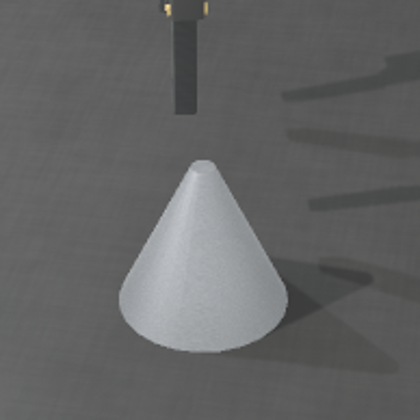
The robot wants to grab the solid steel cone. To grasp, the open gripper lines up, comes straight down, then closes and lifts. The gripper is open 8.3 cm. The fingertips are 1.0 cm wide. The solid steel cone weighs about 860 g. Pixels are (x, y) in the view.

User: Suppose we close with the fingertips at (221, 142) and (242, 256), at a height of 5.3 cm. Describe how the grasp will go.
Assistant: It slips out of the fingers as they lift.
